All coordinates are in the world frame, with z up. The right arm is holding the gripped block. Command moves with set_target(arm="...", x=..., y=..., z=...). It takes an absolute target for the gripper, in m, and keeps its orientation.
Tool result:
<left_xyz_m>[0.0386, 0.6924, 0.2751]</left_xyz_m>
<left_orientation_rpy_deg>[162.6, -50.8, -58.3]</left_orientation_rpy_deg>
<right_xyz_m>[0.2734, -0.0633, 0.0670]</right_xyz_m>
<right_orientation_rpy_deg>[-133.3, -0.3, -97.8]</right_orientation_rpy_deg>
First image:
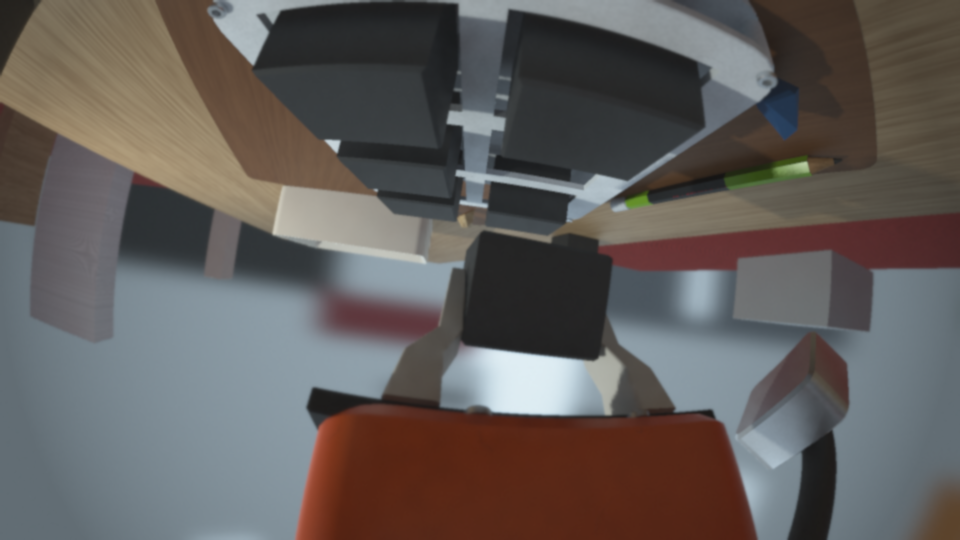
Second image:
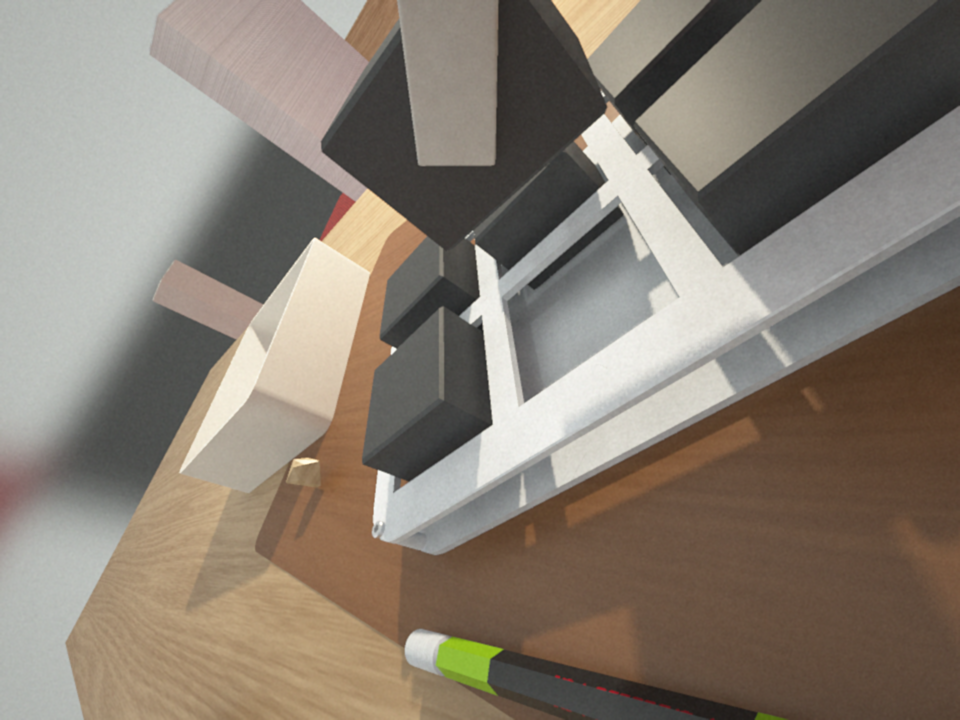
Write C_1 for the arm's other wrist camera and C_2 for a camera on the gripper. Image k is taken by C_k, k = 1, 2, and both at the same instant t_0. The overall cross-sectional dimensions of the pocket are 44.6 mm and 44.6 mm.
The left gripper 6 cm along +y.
set_target(arm="left", x=0.0386, y=0.7524, z=0.2751)

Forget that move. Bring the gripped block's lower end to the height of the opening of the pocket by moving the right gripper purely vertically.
set_target(arm="right", x=0.2734, y=-0.0633, z=0.0312)
